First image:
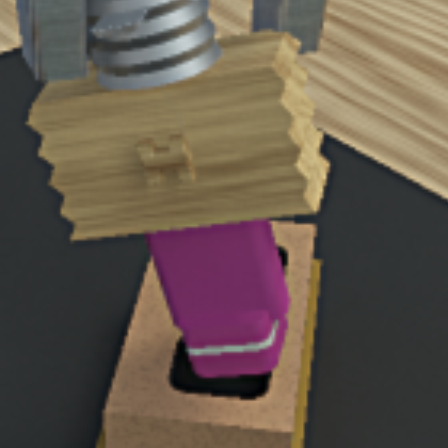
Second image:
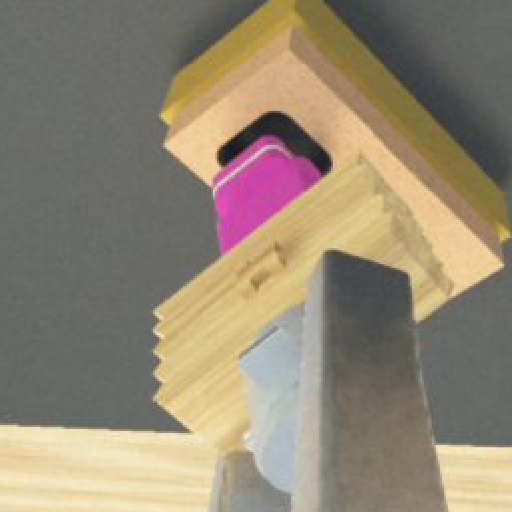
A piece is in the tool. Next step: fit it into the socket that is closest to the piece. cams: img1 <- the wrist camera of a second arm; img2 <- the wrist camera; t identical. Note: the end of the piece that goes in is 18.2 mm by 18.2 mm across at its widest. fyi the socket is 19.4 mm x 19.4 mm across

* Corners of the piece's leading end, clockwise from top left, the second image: (208, 179), (269, 131), (317, 184), (258, 230)
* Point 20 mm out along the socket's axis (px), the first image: (226, 286)
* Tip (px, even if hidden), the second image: (264, 181)

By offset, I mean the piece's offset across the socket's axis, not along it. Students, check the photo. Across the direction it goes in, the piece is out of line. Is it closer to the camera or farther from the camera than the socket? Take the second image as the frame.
Farther

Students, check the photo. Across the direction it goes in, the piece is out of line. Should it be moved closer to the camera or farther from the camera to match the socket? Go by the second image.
Closer
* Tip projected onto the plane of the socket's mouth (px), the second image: (265, 173)

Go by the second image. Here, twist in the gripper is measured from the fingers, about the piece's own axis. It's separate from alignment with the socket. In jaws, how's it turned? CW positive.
+33°

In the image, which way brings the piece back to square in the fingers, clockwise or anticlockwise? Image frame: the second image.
anticlockwise
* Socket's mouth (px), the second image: (274, 160)

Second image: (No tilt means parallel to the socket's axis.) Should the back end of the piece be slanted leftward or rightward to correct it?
It should be slanted leftward.

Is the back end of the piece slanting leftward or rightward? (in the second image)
It slants rightward.
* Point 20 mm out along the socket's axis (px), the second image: (265, 214)
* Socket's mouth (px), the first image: (222, 364)
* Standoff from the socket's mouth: 3.5 mm
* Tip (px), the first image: (242, 349)

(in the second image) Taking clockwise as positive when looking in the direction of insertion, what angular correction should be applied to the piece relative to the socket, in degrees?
-4°

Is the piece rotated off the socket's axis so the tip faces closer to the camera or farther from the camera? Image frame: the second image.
Farther

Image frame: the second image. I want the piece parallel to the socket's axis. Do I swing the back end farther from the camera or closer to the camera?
Farther
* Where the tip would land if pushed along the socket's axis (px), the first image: (241, 362)
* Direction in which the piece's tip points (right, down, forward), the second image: [-0.21, -0.36, 0.91]
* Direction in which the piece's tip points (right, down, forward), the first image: [0.27, 0.80, 0.53]
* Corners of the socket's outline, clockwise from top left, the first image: (183, 331), (272, 341), (264, 399), (169, 388)
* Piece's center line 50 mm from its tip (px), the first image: (180, 138)
